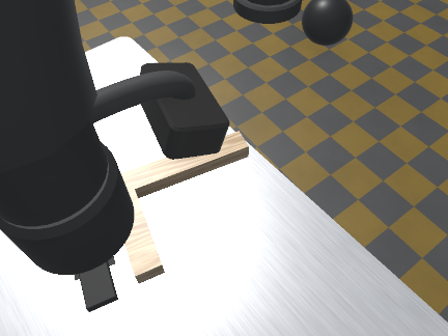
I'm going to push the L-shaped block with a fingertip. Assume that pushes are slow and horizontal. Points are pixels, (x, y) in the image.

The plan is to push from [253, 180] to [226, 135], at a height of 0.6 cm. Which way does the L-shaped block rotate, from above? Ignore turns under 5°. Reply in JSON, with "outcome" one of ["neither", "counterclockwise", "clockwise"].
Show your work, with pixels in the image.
In the image, it goes mostly up.
The center of mass is at [165, 189].
The push's line passes right of the center of mass.
Pushing up, right of the center of mass, turns it counterclockwise.
Answer: {"outcome": "counterclockwise"}
